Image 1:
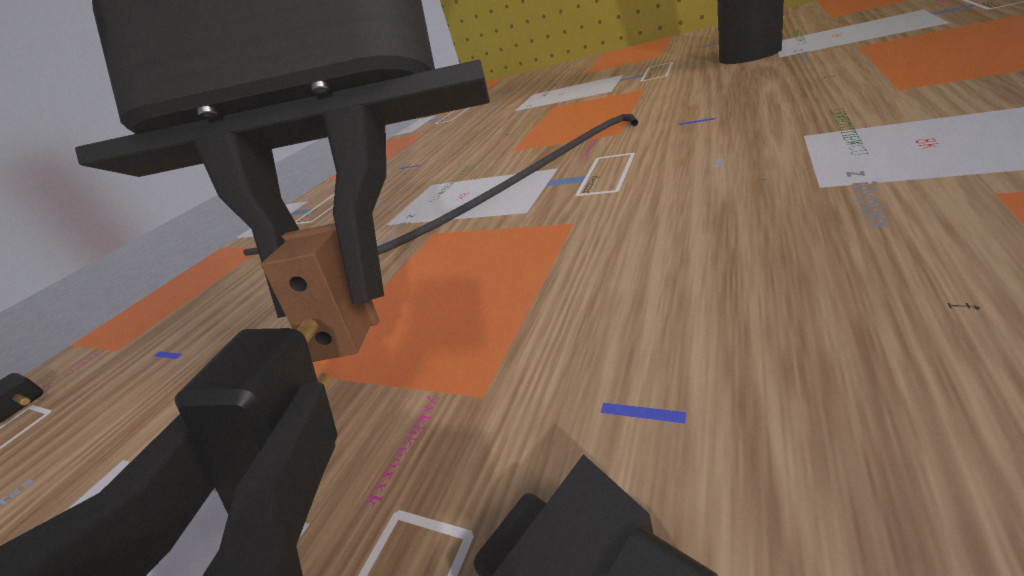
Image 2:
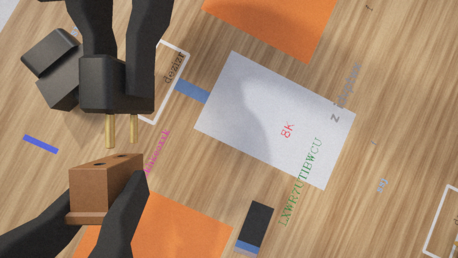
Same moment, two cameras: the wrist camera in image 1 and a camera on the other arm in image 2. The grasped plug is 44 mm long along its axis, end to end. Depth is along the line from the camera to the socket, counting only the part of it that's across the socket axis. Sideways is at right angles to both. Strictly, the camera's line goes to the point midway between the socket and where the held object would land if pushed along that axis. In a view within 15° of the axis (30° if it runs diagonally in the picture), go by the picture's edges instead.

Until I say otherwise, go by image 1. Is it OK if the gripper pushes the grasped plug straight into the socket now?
Not yet. Turn the grasped plug 9 degrees counterclockwise, as seen from its back end. Shift the grasped plug 8 mm left and 7 mm to the near side. Then slide it straight in.
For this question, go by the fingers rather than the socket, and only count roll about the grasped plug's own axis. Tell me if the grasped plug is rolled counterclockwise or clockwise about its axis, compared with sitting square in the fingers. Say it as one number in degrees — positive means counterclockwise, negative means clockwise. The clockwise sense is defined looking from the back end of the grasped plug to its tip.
0
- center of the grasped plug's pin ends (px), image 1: (318, 352)
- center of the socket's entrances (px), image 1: (311, 312)
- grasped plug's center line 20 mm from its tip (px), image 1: (288, 397)
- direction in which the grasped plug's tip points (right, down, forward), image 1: [-0.01, -0.45, 0.89]
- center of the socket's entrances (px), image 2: (112, 159)
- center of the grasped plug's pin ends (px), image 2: (123, 145)
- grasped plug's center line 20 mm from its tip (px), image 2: (123, 109)
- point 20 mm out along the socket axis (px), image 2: (110, 119)
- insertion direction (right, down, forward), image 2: [0.00, 1.00, 0.06]
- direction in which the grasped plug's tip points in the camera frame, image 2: [-0.03, 1.00, 0.07]
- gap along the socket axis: 6 mm
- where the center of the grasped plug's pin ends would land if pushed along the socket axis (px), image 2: (123, 155)
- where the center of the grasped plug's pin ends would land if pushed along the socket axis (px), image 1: (324, 341)
